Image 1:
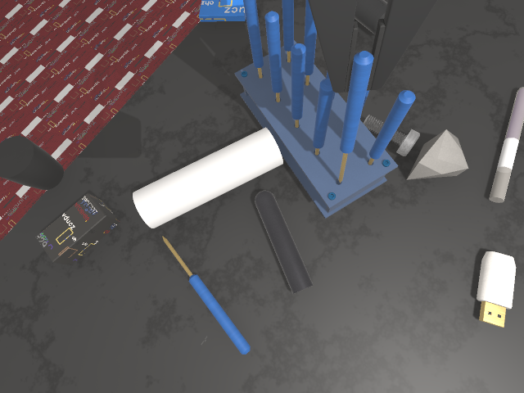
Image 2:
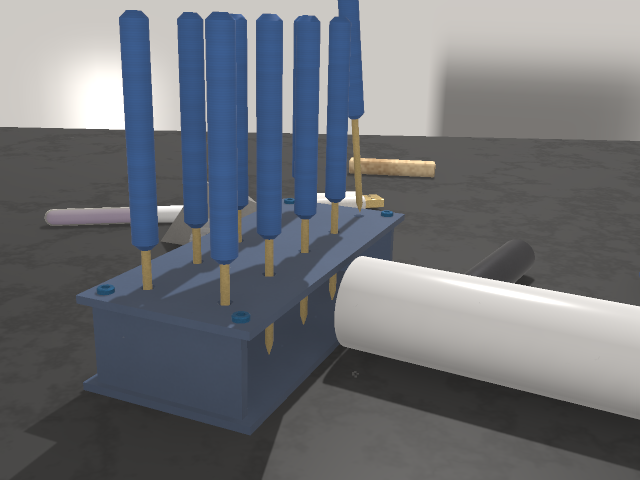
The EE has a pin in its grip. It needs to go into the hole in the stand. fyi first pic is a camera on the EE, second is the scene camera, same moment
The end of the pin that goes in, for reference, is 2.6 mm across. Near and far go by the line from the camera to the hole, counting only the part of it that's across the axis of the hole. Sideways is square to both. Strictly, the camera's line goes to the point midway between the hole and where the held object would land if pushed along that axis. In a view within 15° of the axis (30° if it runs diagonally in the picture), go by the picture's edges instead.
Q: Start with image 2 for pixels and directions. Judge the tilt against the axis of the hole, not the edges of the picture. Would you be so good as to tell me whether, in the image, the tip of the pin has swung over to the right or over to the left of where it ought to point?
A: It has swung 5° over to the right.
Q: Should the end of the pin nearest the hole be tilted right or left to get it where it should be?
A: left
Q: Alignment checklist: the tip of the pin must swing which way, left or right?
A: left
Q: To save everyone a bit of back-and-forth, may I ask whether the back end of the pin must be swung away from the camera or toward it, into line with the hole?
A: Away
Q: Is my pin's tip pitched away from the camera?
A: Yes.
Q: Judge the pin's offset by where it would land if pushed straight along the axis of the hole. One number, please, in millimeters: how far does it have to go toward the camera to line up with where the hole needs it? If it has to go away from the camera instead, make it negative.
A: +1.2 mm
